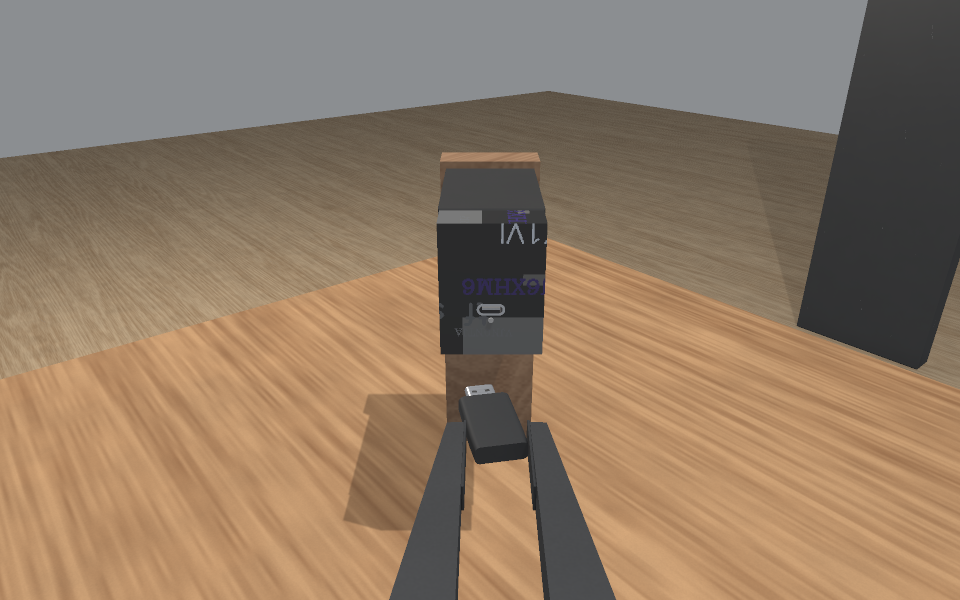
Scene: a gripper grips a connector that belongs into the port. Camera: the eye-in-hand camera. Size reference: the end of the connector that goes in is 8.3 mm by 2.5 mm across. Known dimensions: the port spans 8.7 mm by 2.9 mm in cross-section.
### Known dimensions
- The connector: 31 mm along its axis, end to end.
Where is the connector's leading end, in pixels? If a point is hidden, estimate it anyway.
[478, 388]
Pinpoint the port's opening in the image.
[490, 309]
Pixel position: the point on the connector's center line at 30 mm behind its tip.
[501, 451]
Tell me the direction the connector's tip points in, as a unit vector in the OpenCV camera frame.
[-0.19, -0.41, 0.89]
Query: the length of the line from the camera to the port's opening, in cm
25.0 cm
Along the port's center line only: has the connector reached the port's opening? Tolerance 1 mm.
no
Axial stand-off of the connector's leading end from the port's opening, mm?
58.7 mm
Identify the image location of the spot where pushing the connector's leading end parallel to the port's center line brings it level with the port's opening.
[479, 302]
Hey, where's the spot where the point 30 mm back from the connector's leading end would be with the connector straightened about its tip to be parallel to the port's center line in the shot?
[477, 453]
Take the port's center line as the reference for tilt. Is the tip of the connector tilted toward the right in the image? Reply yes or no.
no
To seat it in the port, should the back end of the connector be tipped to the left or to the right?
left
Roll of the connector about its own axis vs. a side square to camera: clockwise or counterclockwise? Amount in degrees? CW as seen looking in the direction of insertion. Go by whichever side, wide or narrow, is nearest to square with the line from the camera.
clockwise, 17 degrees
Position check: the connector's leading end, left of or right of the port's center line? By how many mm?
left, 4.1 mm
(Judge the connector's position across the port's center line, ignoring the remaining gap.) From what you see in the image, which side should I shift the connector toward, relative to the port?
The right
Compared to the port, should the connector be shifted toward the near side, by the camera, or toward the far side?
Toward the far side, 2.8 mm.
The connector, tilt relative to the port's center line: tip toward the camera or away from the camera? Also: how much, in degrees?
0 degrees
